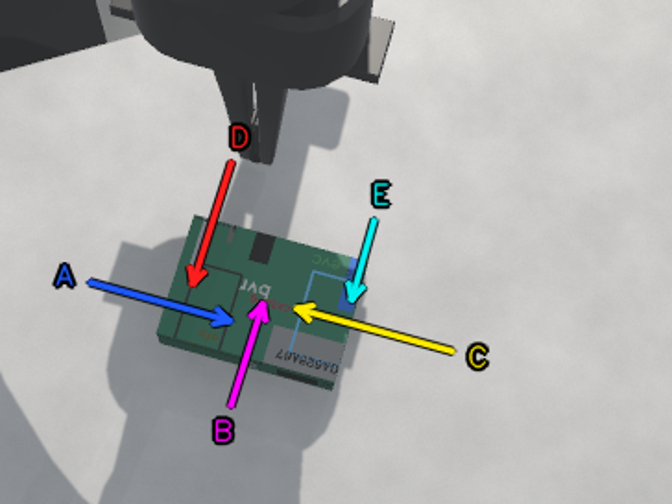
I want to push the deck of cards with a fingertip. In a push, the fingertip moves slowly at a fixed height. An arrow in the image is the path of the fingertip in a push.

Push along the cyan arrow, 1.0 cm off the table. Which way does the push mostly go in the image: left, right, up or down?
down

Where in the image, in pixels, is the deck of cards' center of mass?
[263, 302]

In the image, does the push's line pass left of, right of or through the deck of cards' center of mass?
Right of it

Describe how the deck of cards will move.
It slides, and turns clockwise by about 20° (seen from above).
